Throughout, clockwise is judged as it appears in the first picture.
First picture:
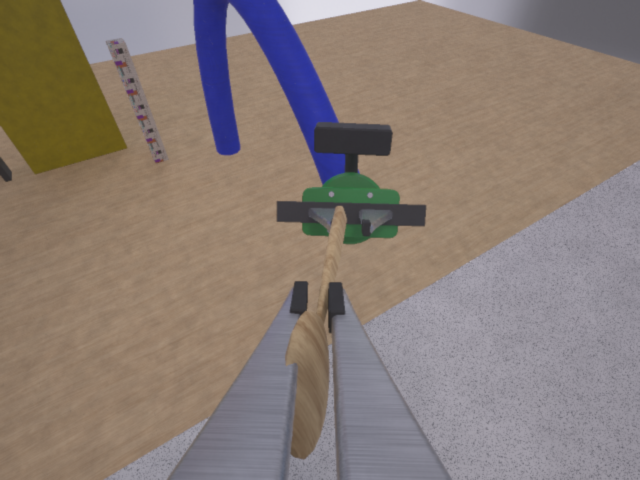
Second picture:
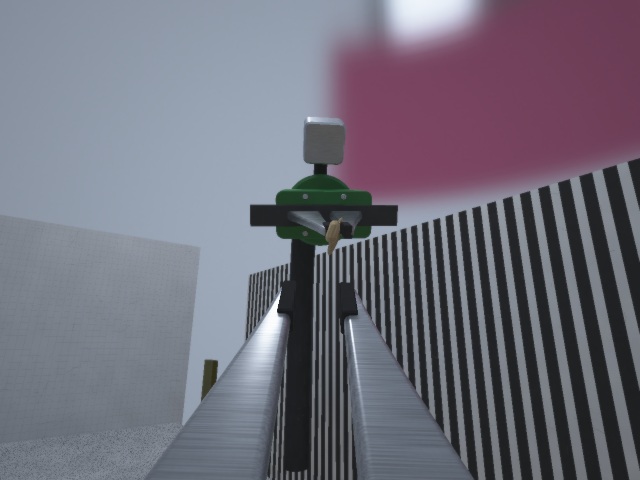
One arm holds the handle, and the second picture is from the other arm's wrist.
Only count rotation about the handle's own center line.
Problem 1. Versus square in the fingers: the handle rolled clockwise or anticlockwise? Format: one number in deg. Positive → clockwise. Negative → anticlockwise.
-20
